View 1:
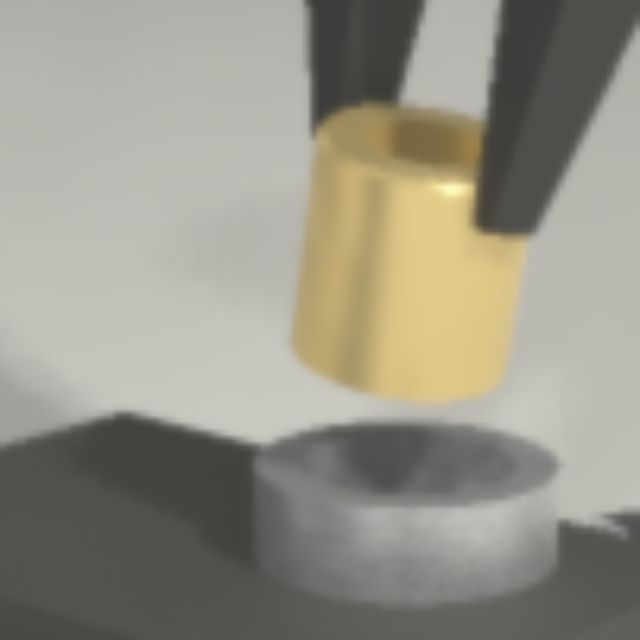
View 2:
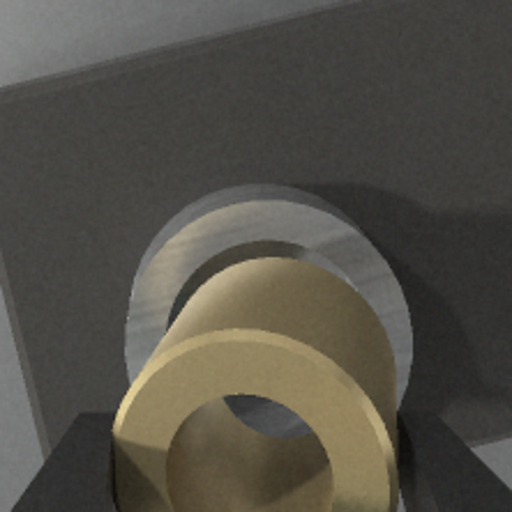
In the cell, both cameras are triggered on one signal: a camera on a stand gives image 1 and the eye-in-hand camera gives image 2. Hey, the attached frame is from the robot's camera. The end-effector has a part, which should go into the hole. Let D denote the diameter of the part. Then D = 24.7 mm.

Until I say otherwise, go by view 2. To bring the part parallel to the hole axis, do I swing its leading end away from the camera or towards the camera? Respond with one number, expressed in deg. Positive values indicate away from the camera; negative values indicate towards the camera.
-3.1

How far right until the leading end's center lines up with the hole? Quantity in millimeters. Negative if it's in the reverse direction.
-0.5

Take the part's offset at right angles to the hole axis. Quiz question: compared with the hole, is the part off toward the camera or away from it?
Toward it

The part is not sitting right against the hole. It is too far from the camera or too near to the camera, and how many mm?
Too near to the camera, by 1.4 mm.

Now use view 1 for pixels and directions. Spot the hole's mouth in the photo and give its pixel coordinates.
(408, 462)

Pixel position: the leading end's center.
(398, 353)

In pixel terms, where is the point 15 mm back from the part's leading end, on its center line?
(416, 231)

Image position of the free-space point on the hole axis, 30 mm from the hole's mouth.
(410, 206)

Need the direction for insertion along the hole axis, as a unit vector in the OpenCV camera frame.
[-0.05, 0.95, 0.32]

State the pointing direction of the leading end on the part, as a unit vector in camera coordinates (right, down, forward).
[-0.19, 0.87, 0.45]

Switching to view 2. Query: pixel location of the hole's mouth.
(268, 344)

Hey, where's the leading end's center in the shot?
(280, 371)

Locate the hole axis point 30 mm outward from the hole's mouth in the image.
(297, 454)

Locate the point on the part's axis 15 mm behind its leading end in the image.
(263, 428)

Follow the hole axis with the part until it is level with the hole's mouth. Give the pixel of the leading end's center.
(269, 332)

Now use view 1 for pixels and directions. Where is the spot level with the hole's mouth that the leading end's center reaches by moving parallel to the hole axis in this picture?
(397, 464)

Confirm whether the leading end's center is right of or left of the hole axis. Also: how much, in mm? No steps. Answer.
1.2 mm left

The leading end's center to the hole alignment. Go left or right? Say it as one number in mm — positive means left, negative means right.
-1.2

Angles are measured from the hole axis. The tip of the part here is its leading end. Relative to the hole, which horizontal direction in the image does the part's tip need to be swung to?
Right

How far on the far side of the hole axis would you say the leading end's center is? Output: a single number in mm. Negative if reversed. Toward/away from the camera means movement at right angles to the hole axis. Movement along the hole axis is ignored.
-0.8
